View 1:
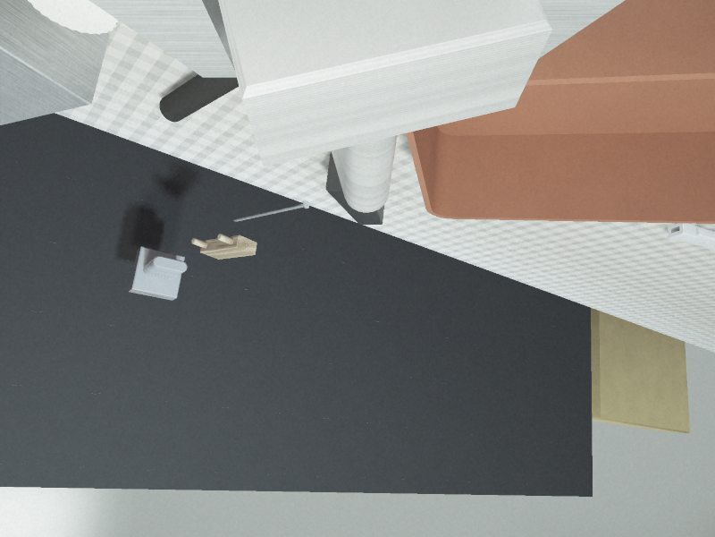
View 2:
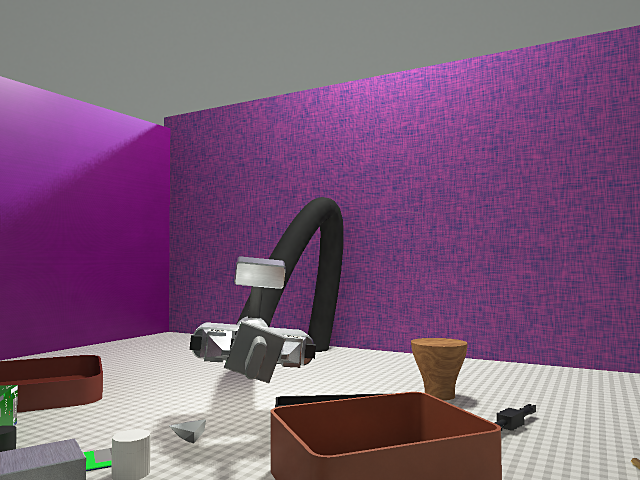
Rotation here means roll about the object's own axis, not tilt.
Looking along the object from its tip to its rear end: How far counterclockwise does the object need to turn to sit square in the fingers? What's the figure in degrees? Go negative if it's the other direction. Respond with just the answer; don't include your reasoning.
+15
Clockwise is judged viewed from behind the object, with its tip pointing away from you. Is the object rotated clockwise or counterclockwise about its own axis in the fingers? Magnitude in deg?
counterclockwise, 15°
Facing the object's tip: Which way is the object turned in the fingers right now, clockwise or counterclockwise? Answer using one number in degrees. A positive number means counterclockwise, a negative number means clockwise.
-15
